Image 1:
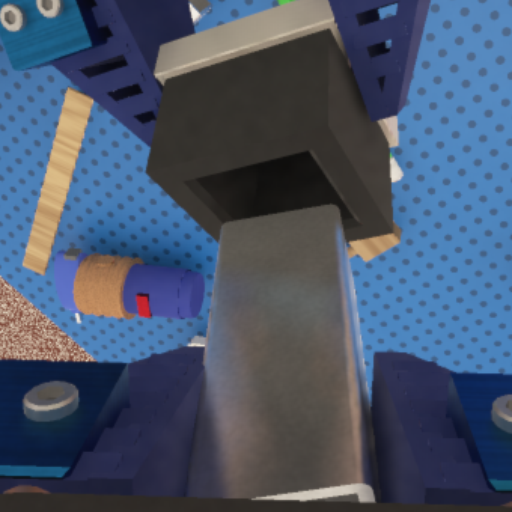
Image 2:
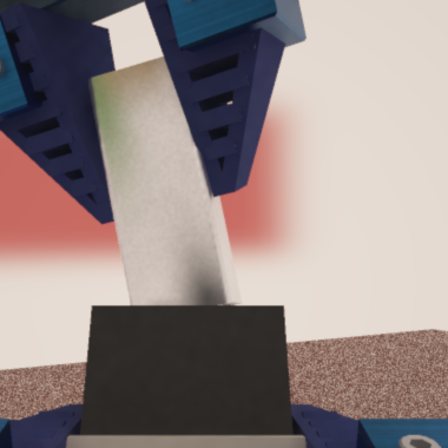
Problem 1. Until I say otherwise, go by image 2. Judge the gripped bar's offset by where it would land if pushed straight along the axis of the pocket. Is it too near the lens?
No

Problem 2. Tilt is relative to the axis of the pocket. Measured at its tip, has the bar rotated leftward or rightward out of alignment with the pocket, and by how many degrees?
Rightward, 12°

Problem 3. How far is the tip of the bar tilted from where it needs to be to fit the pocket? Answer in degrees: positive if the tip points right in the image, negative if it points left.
+12°

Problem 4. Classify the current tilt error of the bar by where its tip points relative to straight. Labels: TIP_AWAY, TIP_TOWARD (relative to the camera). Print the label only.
TIP_AWAY

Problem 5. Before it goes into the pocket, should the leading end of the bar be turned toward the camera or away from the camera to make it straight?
toward
